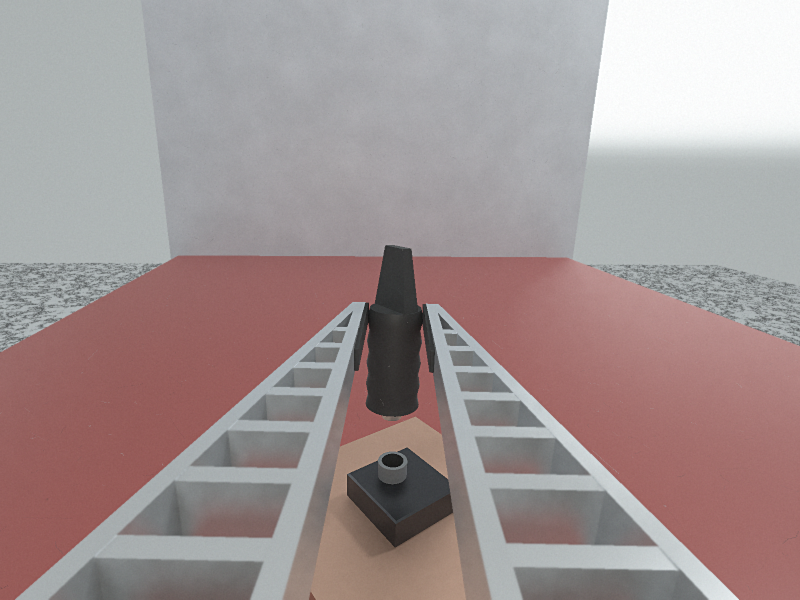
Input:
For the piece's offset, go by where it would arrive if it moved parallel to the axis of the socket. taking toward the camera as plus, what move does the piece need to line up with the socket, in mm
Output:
+4.1 mm
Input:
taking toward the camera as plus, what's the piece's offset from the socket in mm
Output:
-4.1 mm
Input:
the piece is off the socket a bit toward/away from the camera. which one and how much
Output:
away, 4.1 mm
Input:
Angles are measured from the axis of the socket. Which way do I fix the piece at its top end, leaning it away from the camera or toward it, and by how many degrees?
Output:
Toward the camera, 2.0°
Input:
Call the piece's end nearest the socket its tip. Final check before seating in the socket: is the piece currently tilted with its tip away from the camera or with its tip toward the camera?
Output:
It is tilted with its tip 2.0° toward the camera.
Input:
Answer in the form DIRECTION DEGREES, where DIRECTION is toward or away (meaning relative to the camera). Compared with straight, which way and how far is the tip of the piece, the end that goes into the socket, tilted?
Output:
toward 2.0
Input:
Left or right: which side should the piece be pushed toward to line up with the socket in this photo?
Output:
right
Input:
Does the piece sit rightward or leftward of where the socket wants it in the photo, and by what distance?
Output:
Leftward, 0.9 mm
